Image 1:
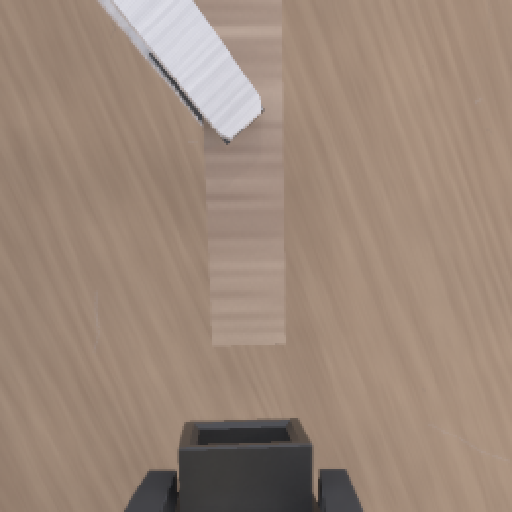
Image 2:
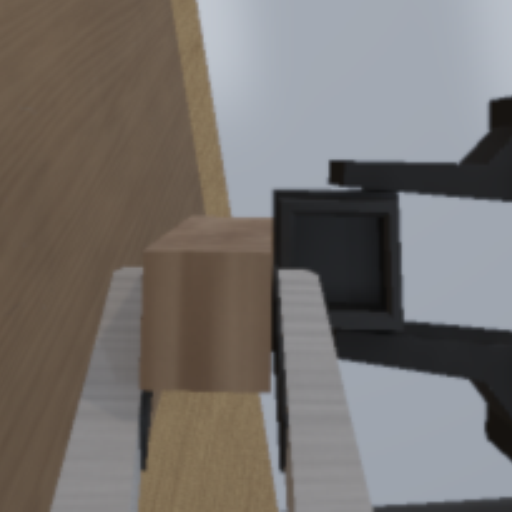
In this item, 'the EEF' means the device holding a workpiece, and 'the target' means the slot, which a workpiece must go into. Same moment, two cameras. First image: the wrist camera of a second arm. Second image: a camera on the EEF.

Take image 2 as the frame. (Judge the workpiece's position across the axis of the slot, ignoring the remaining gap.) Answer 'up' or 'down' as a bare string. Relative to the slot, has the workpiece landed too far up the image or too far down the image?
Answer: up
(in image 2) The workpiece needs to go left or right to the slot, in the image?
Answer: Right
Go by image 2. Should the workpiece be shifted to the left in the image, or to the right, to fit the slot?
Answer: It should be shifted to the right.
